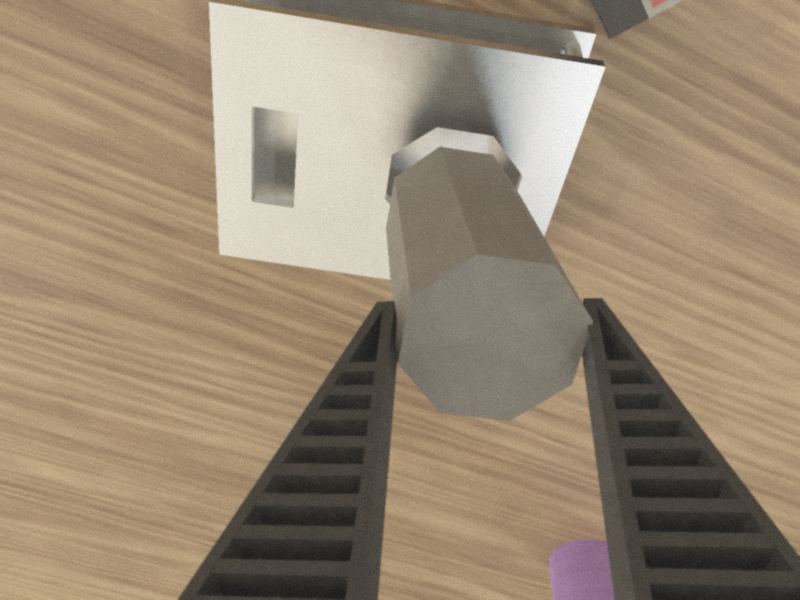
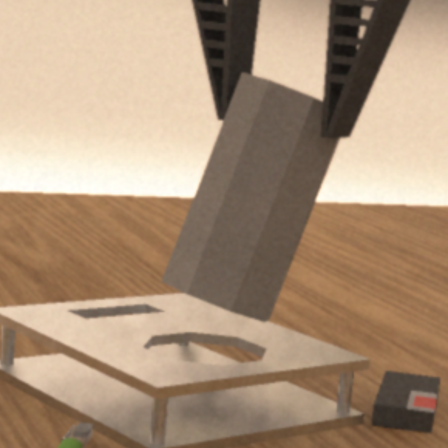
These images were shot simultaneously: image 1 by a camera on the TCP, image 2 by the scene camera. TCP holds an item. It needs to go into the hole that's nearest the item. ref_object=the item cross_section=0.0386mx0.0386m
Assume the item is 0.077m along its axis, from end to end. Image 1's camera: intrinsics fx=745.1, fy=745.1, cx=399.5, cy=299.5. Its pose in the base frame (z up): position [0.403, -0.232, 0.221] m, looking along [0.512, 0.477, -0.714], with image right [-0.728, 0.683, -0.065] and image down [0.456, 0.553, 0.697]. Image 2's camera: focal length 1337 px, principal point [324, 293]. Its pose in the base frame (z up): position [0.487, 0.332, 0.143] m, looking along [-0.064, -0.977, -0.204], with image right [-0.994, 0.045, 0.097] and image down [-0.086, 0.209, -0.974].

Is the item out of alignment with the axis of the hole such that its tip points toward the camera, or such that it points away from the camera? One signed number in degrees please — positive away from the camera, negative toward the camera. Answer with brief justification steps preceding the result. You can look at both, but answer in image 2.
If it were straight, the item would be seen about 78° from end-on
It's seen about 86° from end-on
Its back end leans 86 - 78 = 8° away from the camera, so its tip points toward the camera
=> -8
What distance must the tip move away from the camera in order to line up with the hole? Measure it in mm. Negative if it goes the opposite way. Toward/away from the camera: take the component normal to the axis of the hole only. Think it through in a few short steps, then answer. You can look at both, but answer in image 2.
Image 2: tip at [216, 301], hole at [205, 347]
Image 1: tip at [453, 212], hole at [452, 187]
Let g be the gap along the axis, d the offset away from image 2's camera, and s the offset to the right in image 2
s ≈ 2.2 mm
In image 2 it looks 16.6 mm out along the axis: 0.97 g + 0.25 d = 16.6
In image 1 it looks 7.4 mm out along the axis: 0.58 g - 0.6 d - 0.55 s = 7.4
Solving: g = 16.7 mm, d = 1.8 mm
=> -1.8
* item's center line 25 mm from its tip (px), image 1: [463, 245]
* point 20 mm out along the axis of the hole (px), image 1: [451, 226]
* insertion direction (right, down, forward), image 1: [0.07, -0.70, 0.71]
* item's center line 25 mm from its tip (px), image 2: [241, 234]
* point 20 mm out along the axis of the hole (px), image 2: [210, 292]
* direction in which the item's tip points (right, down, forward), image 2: [-0.37, 0.93, 0.04]
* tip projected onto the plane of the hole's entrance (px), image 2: [212, 347]
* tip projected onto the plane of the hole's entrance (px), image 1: [453, 180]
